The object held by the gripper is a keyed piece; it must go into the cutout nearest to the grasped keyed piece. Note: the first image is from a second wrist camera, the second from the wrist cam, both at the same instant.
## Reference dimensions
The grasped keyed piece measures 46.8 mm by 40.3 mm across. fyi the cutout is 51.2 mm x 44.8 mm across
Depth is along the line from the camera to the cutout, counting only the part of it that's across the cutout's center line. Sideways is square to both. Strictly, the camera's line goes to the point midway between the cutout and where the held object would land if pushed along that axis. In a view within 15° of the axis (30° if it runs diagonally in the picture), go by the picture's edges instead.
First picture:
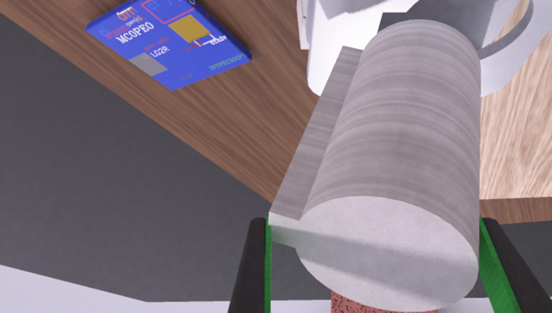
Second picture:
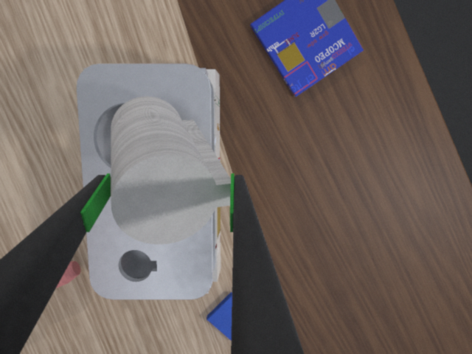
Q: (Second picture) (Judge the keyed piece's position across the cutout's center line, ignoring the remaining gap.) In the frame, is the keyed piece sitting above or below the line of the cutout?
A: Above
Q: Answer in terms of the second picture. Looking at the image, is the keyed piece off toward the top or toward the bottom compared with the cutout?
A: It's off toward the top of the image.
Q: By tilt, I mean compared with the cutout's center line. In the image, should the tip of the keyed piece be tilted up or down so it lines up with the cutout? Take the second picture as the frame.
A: down
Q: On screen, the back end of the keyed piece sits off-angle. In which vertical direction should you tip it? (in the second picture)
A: Up
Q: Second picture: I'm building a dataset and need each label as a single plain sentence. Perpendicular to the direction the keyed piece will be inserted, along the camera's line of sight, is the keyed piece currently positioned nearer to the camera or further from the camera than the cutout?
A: It is positioned nearer to the camera.
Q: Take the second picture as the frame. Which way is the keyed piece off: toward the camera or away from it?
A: Toward the camera, 16.7 mm.
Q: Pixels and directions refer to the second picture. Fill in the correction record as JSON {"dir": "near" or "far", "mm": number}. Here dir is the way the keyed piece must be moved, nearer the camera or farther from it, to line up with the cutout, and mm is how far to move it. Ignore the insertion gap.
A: {"dir": "far", "mm": 16.7}
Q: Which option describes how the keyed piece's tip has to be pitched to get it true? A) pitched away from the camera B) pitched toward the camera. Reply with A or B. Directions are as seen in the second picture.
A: B
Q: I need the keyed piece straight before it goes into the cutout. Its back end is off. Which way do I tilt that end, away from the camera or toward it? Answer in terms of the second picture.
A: Away from the camera.
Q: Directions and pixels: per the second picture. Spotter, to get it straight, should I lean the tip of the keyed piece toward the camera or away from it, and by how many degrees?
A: Toward the camera, 18°
